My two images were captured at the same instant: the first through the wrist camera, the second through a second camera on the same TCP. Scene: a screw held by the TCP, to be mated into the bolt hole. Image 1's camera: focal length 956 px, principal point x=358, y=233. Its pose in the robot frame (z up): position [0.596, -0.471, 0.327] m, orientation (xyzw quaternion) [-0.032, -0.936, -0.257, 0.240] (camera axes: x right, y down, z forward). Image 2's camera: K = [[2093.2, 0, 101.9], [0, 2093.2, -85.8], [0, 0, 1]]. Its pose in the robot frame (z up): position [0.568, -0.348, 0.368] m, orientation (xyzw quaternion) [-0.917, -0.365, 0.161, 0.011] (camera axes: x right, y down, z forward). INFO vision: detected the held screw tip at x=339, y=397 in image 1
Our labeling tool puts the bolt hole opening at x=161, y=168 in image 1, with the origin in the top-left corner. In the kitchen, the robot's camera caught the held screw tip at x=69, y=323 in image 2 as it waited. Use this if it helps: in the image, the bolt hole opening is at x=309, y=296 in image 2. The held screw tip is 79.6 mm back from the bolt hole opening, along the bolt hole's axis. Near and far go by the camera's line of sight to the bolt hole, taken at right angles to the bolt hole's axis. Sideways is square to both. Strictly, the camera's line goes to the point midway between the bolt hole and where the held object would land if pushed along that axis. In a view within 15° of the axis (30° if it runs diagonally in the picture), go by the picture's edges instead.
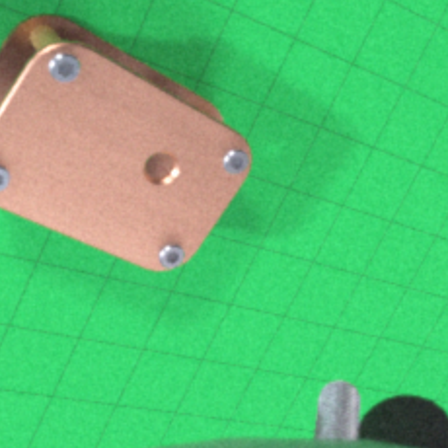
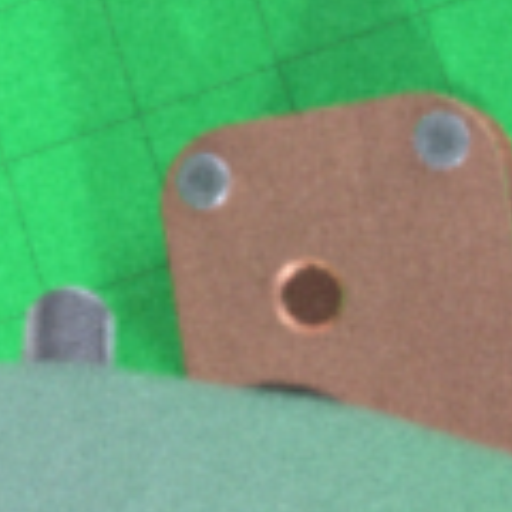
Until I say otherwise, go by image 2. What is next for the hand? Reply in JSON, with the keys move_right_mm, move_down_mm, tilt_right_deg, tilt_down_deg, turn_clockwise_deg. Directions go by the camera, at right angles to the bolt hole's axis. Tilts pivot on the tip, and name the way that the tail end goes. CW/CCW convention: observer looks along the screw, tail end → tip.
{"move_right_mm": 0.5, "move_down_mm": 0.9, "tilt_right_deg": -13, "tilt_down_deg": -28, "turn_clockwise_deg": 0}
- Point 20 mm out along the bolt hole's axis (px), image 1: x=193, y=211
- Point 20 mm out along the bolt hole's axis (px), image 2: x=268, y=303
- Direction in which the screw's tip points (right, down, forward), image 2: [0.03, -0.34, 0.94]
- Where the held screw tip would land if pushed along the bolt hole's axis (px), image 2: x=304, y=286
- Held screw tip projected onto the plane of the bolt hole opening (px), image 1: x=166, y=168

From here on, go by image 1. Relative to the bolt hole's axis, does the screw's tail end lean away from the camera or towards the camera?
Towards

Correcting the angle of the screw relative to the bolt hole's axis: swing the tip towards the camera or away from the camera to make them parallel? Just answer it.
Towards
